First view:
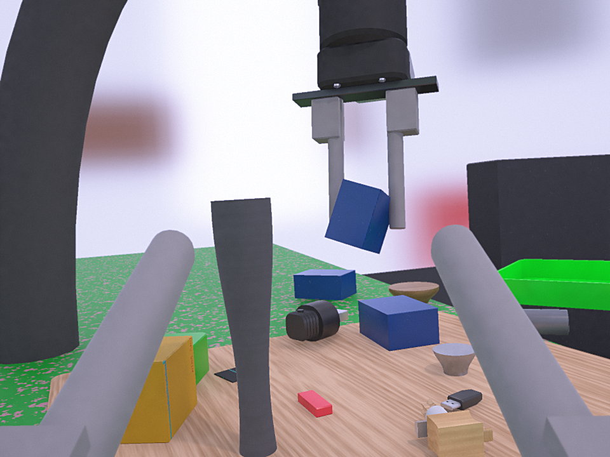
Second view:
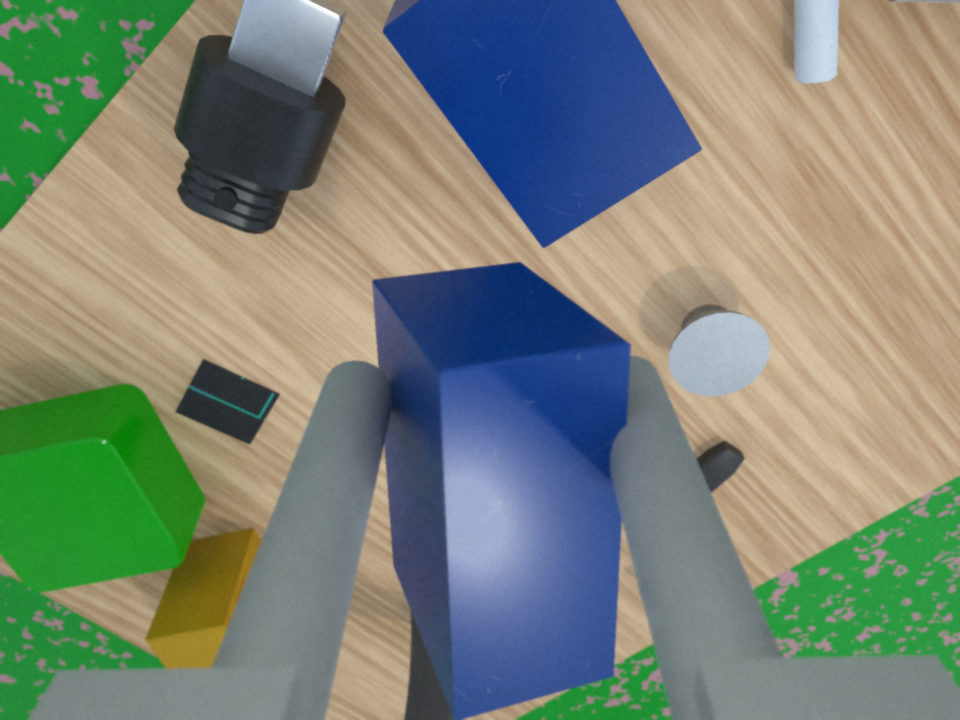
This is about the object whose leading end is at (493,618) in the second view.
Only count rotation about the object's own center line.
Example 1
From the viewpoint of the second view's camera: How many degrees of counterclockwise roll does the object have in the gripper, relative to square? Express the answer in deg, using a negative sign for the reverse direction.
19

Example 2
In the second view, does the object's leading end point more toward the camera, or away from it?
Away

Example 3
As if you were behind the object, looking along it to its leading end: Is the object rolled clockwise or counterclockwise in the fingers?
Counterclockwise

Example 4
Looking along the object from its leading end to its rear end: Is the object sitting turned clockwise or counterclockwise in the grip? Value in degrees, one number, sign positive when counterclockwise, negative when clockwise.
-19

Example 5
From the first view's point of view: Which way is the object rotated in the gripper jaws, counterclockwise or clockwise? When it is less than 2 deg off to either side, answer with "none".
Clockwise
